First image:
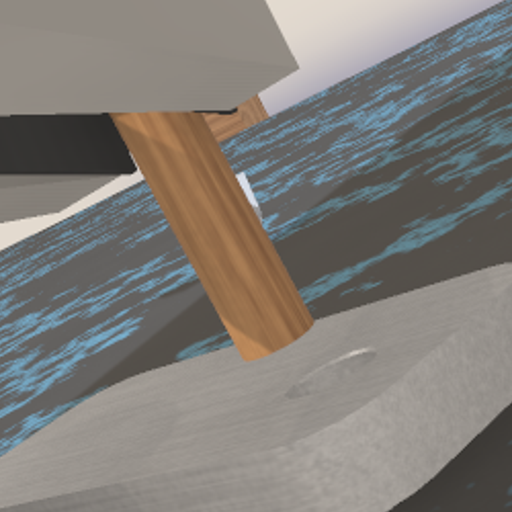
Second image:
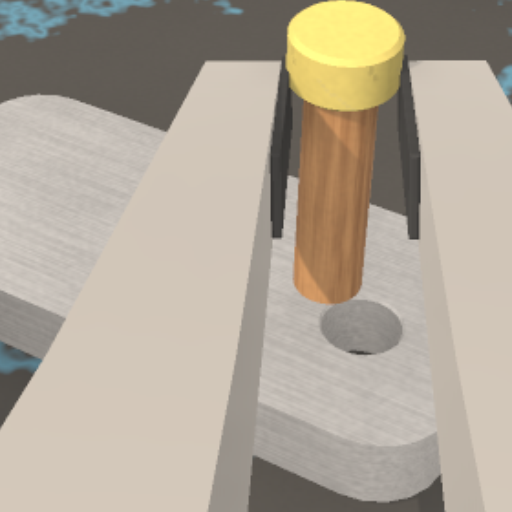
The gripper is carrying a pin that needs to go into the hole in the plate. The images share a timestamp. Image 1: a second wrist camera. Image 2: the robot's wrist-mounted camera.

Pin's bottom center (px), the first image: (278, 340)
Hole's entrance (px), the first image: (331, 372)
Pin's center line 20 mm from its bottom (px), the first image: (167, 135)
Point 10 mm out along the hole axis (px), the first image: (276, 266)
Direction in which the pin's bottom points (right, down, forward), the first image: [0.48, 0.88, 0.06]
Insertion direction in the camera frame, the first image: [0.46, 0.89, 0.01]
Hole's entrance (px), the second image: (361, 324)
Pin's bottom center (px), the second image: (327, 279)
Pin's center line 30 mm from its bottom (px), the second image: (346, 33)
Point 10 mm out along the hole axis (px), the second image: (368, 247)
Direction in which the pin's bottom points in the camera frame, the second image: [-0.01, 0.83, 0.56]
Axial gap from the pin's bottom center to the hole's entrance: 3.9 mm
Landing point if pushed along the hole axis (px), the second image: (325, 309)
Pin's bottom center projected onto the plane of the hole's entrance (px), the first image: (299, 380)

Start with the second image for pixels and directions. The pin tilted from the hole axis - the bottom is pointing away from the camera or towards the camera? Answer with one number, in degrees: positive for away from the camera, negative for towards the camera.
3

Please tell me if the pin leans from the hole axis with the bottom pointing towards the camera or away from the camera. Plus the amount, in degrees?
Away, 3°

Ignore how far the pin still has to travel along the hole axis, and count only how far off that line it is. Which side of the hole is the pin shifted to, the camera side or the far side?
The far side, 1.8 mm.

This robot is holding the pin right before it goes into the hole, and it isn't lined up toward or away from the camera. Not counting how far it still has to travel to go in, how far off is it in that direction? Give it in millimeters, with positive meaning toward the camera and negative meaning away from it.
-1.8 mm

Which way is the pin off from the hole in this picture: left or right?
left

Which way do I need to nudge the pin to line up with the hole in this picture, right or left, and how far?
Right, 3.8 mm

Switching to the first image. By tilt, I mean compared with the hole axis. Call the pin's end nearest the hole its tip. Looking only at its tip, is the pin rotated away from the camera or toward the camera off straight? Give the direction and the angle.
Away from the camera, 3°

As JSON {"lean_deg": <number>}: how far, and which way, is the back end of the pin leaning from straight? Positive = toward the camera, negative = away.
{"lean_deg": 3}

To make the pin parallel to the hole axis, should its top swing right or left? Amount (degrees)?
Right, 1°
